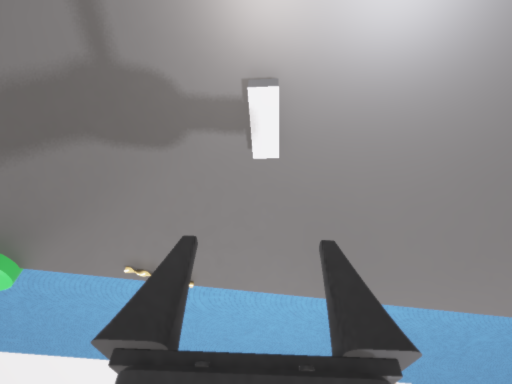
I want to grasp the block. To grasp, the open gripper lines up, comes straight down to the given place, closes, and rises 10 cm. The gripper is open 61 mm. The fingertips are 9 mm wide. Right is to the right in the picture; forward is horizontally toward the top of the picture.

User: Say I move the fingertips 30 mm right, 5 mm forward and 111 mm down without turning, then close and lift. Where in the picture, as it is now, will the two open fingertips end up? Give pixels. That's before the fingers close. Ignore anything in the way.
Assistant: [261, 119] and [340, 121]

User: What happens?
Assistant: A finger hits the block on the way in.

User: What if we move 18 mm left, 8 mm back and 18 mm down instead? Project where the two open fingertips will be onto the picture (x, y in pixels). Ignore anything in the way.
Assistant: [172, 221] and [280, 224]

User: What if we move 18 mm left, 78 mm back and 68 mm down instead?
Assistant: [203, 229] and [273, 231]
